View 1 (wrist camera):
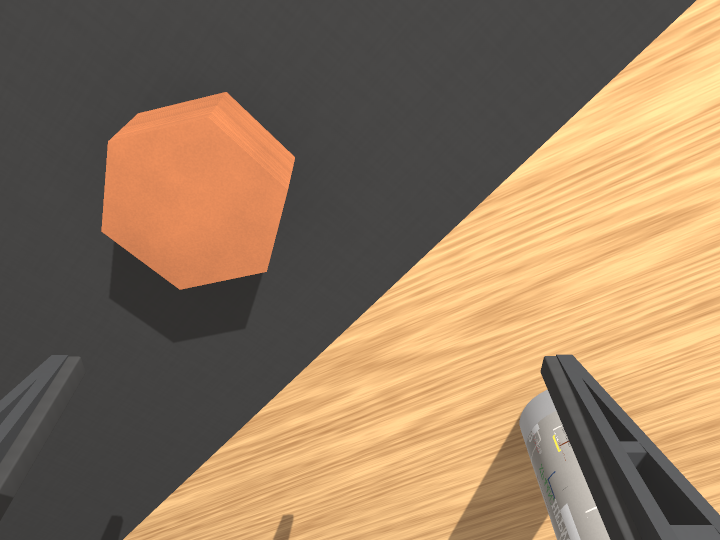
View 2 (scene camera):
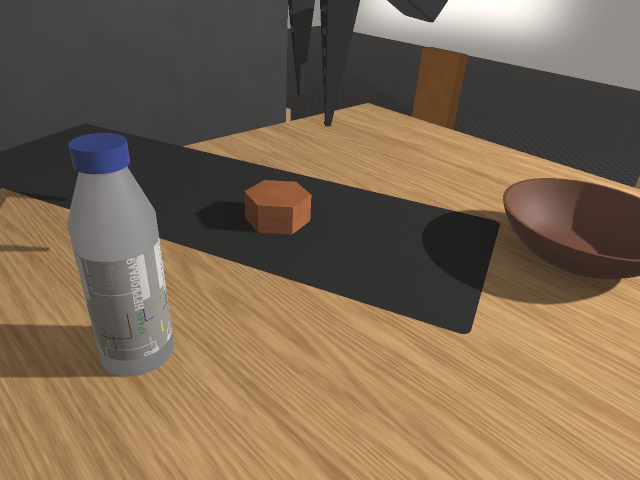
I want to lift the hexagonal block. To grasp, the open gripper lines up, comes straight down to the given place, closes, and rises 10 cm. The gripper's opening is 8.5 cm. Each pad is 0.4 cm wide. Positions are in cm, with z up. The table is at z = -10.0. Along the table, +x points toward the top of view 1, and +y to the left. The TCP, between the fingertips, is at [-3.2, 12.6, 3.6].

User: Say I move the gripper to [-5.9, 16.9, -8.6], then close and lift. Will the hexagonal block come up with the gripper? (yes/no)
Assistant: yes

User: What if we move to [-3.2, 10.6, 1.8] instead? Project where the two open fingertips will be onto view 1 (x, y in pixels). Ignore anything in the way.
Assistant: [209, 305] and [606, 305]

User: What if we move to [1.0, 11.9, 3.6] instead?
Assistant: [56, 145] and [633, 149]

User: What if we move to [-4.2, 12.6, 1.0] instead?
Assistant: [139, 320] and [502, 320]
